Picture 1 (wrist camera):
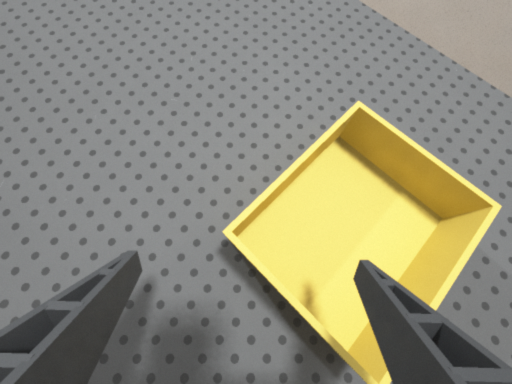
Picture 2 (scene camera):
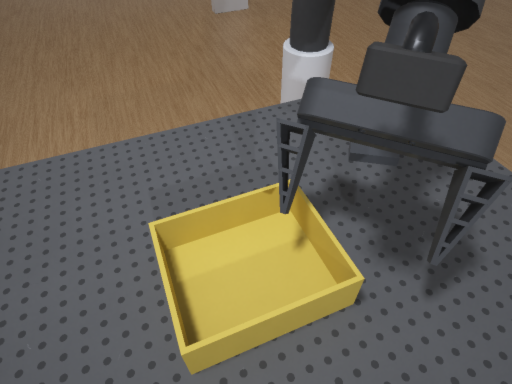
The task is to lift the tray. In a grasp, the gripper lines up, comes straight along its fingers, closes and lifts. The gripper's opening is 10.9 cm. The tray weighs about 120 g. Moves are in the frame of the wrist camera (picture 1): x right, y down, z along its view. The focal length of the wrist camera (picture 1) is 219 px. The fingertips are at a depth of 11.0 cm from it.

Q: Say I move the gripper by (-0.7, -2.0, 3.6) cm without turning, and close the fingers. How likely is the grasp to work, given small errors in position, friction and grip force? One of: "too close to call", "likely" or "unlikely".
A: too close to call
